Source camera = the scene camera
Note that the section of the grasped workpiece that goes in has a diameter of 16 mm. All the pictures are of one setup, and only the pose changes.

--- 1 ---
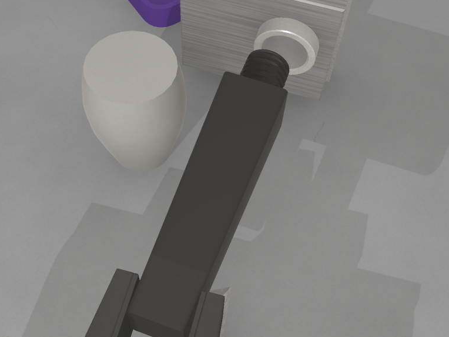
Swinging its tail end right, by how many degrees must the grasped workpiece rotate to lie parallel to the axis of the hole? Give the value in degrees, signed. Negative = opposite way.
3
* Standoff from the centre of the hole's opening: 11 mm

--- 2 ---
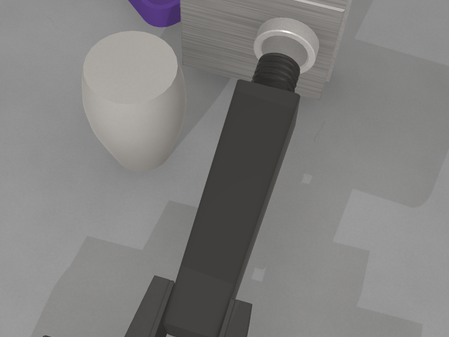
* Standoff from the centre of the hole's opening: 6 mm

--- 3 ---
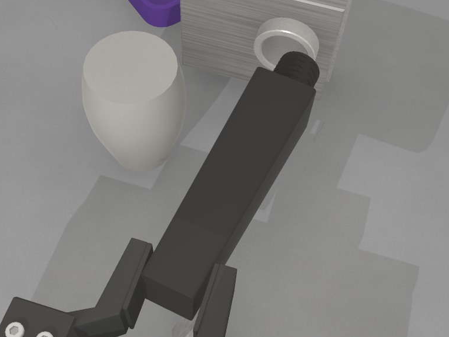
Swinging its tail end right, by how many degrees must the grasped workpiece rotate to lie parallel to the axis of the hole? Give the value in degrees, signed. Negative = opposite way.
9
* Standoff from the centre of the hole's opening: 3 mm

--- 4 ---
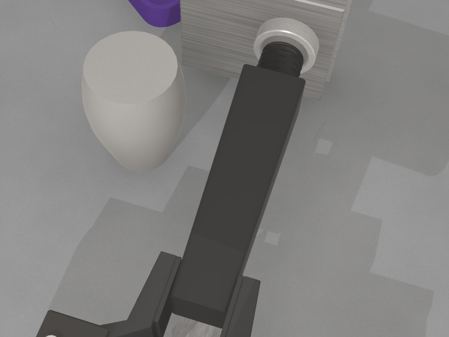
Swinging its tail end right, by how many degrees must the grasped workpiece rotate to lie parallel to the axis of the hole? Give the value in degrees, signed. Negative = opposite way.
0
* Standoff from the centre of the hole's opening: 1 mm
